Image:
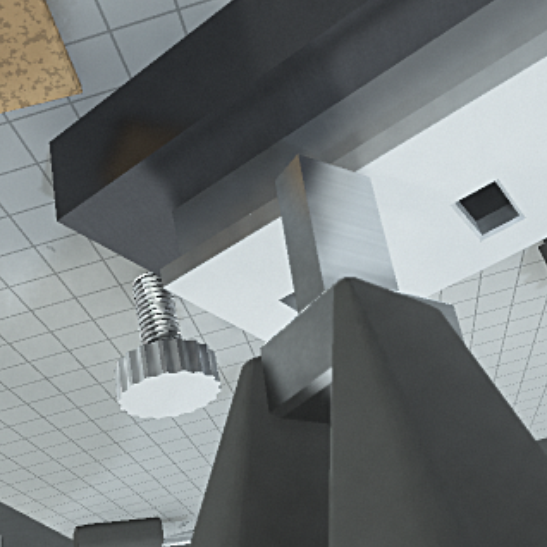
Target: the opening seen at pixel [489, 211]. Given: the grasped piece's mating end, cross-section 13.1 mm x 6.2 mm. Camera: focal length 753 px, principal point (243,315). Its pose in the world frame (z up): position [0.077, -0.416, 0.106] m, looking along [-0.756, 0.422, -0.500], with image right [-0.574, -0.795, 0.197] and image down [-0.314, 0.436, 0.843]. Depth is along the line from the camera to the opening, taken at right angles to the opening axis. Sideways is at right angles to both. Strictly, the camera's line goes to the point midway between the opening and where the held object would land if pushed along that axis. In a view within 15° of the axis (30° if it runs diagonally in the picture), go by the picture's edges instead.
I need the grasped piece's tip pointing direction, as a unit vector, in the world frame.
[-0.04, -0.08, -1.00]

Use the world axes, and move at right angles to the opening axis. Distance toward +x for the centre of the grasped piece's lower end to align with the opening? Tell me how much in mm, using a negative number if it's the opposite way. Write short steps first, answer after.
Move to the right ≈ 21.8 mm, along [-0.21, -0.98, 0.00]
Move further from the camera ≈ 27.7 mm, along [-0.98, 0.21, 0.00]
x: 21.8 × -0.21 + 27.7 × -0.98 = -31.7 mm
Answer: -31.7

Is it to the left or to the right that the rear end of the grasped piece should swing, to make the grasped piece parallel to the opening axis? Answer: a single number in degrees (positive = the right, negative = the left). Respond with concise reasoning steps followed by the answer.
Tip at (322,178)
10 mm back along its center line: (334,233)
If it were straight, that would be at (340,232)
The difference has a component of 5.9 px to the left
At about 7.11 px/mm, that's 5.9 / 7.11 = 0.8 mm
Its rear end leans asin(0.8 / 10) = 5° that way, so its tip points to the right
Answer: 5

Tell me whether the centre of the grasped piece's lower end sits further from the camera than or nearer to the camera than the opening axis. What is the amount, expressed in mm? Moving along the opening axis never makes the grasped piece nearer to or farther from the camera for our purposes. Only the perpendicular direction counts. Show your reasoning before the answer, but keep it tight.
Tip at (322,178), opening at (489,211)
Gap along the axis ≈ 0.7 mm
Pushed straight in, it lands at (321,175)
Its miss has a component of 98.8 px nearer to the camera
Scale that way ≈ 3.56 px/mm
Offset = 98.8 / 3.56 = 27.8 mm
Answer: nearer, 27.8 mm

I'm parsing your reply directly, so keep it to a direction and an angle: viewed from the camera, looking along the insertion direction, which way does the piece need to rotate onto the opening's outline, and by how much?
clockwise 24°

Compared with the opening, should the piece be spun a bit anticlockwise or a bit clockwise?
clockwise

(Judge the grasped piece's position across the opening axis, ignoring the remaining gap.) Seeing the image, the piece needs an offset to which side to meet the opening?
The right

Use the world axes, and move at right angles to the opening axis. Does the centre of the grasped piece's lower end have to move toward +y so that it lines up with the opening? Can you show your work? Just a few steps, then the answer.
Move to the right ≈ 21.8 mm, along [-0.21, -0.98, 0.00]
Move further from the camera ≈ 27.7 mm, along [-0.98, 0.21, 0.00]
y: 21.8 × -0.98 + 27.7 × 0.21 = -15.5 mm
Answer: no

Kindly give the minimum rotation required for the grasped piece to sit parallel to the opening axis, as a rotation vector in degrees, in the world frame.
[4, -2, 0]

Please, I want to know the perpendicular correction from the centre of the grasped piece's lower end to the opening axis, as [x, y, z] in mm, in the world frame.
[-31.6, -15.6, 0.0]
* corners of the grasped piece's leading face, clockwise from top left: (297,153), (370,177), (345,201), (274,180)
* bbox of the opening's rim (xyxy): [454, 182, 521, 238]
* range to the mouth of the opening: 13.7 cm
